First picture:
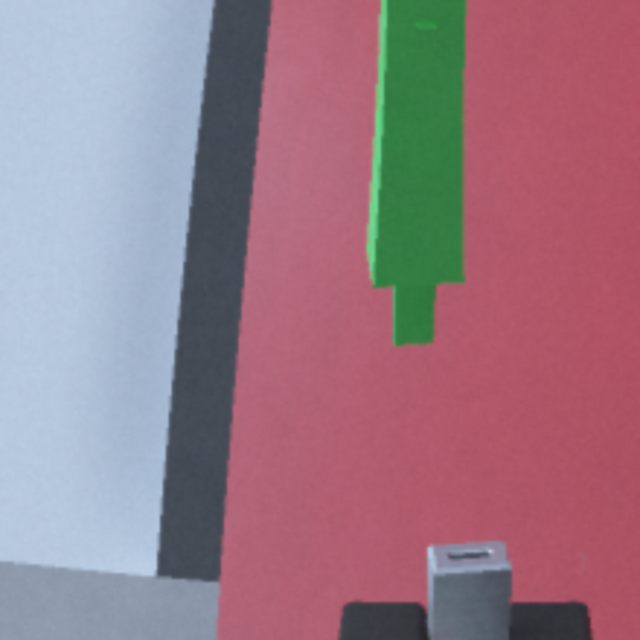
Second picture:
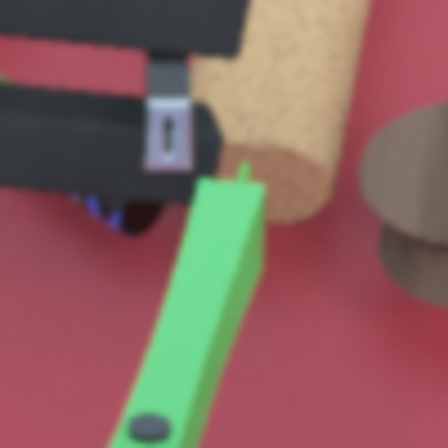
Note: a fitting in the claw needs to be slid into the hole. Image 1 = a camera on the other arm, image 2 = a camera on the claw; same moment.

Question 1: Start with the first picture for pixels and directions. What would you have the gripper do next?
Tilt the fitting's back end 11 degrees away from the viewer, pivoting on its leading end. Shift the fitting 5.5 mm to the right and 5.7 mm toward the viewer. Then slide it straight in.

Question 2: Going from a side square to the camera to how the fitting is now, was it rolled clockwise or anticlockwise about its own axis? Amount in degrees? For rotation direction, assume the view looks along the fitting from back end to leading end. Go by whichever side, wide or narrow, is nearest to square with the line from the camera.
Unclear from this view: somewhere between 4 degrees clockwise and 24 degrees anticlockwise. A closer look or another angle would help.
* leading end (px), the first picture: x=413, y=342
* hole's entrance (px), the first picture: x=469, y=554
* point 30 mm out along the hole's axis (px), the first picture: x=477, y=270
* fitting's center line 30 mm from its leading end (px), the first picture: x=421, y=51
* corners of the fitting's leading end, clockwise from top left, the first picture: x=392, y=341, x=433, y=339, x=433, y=343, x=392, y=346
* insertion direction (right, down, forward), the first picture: [-0.02, 0.87, 0.48]
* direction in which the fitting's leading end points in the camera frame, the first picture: [-0.04, 0.77, 0.64]
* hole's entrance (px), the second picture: x=168, y=137
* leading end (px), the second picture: x=245, y=181
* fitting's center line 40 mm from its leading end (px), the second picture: x=170, y=407
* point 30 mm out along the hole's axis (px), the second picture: x=174, y=280
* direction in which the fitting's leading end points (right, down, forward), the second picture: [0.16, -0.36, 0.92]
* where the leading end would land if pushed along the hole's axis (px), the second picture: x=236, y=94
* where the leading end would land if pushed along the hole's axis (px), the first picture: x=412, y=517
